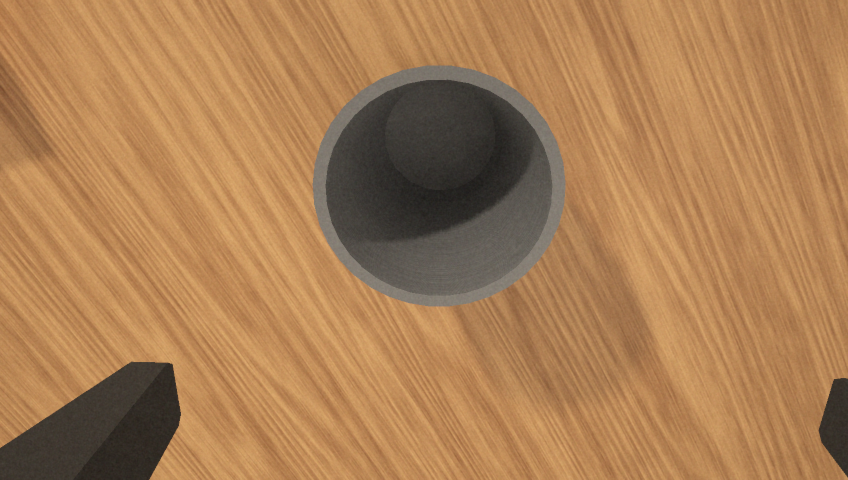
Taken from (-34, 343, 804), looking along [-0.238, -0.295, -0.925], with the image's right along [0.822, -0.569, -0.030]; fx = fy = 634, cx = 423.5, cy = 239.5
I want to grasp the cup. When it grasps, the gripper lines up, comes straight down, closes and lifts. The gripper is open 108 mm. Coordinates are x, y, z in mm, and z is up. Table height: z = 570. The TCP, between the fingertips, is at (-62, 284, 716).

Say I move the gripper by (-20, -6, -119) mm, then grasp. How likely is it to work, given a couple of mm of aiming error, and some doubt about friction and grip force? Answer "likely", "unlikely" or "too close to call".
too close to call

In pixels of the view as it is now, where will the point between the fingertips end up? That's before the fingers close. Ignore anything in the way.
(431, 229)

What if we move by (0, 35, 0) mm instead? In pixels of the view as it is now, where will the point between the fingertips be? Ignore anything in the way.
(374, 238)

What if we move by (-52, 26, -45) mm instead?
(240, 308)
